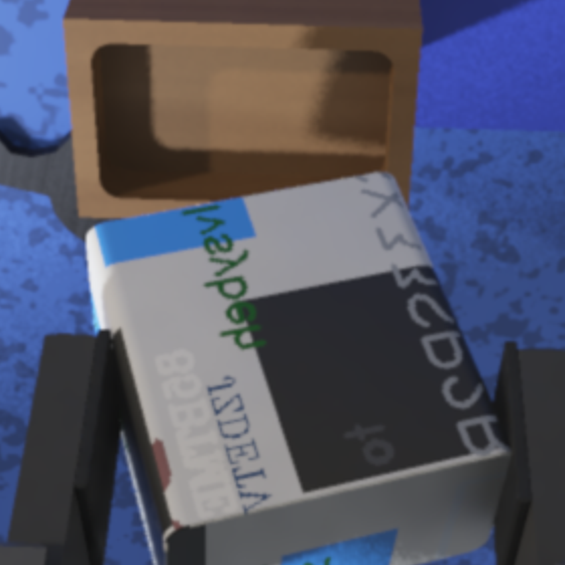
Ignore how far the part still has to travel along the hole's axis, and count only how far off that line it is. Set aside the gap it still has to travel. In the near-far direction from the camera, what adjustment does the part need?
Move it nearer the camera.
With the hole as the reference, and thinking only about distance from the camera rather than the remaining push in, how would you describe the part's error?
Further from the camera than the target
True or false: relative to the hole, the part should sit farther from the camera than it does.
False
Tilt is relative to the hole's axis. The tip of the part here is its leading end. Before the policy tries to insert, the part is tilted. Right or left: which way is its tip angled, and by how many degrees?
Left, 19 degrees
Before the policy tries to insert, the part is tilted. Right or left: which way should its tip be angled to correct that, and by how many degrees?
Right, 19 degrees
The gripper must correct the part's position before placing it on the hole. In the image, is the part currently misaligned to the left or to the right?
To the right
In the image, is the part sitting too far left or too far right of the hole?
Right
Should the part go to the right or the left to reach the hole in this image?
The left
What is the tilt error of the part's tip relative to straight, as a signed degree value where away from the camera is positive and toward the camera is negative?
-16°
